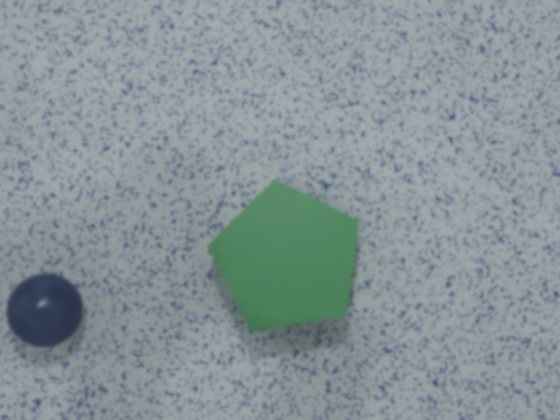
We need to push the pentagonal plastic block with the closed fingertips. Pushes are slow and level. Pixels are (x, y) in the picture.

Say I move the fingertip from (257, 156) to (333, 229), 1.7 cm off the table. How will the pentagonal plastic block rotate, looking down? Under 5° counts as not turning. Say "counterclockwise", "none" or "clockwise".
clockwise
